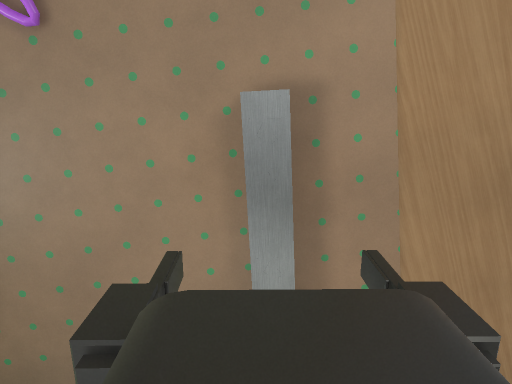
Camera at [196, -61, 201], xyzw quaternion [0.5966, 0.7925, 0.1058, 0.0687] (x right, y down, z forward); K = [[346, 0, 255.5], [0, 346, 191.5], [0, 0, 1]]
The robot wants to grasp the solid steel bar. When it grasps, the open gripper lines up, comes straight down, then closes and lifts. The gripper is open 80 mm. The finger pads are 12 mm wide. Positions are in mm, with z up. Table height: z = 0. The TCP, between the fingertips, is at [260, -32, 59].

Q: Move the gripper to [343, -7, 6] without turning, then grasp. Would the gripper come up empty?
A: Yes
